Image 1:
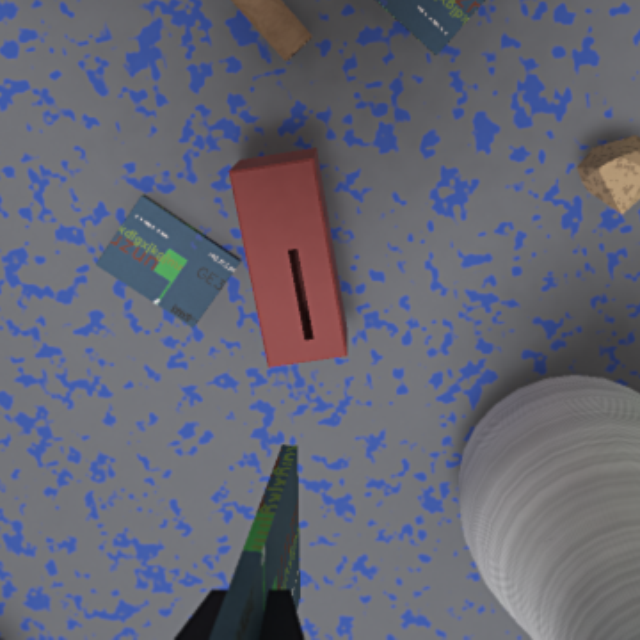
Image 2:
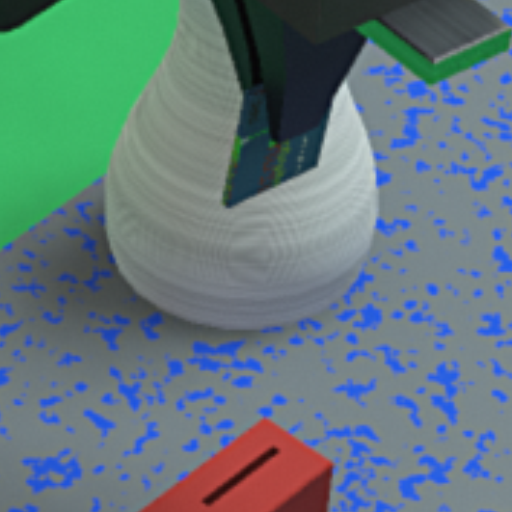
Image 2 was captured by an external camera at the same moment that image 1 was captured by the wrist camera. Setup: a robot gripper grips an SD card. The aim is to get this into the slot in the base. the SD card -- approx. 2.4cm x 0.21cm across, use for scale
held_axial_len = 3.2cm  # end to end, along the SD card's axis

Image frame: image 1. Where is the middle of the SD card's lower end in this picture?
(291, 522)

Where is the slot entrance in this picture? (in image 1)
(301, 295)

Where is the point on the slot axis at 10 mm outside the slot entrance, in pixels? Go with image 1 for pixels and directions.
(298, 309)

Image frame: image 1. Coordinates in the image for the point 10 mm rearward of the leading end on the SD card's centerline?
(275, 576)

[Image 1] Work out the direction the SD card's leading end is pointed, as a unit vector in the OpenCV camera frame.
[0.13, -0.25, 0.96]

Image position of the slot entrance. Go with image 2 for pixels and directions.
(241, 475)

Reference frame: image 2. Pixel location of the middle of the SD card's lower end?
(269, 185)

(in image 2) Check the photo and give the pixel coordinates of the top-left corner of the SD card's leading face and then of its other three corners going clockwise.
(220, 203), (310, 161), (317, 167), (227, 209)

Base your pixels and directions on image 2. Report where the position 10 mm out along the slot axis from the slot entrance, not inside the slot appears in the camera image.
(244, 444)

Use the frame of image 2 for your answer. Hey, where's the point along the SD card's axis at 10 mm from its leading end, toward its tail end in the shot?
(277, 151)

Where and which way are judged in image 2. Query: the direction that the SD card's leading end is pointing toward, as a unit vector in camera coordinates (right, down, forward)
[-0.19, 0.66, 0.73]

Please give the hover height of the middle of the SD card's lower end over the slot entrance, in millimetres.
81

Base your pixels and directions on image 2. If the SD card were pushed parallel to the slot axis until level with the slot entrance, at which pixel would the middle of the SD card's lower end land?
(242, 460)

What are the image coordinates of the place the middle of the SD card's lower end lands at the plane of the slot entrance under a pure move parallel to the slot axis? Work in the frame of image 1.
(314, 307)

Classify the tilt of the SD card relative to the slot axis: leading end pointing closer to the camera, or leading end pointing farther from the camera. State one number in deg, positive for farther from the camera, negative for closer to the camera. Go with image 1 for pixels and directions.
-1.6

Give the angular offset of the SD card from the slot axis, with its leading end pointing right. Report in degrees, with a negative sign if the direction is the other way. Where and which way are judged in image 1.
7.0

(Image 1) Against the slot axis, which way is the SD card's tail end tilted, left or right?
Left

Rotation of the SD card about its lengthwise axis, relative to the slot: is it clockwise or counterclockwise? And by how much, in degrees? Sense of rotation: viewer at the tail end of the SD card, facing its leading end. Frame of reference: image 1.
9.1° clockwise

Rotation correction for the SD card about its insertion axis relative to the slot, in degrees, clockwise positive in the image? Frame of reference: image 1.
-9.1

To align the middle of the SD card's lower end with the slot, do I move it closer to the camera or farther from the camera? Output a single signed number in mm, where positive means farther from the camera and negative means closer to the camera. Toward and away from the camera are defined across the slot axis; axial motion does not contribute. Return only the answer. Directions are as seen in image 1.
-3

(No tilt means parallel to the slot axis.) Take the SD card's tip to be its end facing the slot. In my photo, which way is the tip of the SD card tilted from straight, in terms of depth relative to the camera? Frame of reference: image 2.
Away from the camera

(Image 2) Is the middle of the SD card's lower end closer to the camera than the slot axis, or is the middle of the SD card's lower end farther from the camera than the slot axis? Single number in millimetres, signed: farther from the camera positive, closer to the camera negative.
5

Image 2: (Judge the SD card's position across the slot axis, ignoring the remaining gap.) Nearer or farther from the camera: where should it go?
nearer
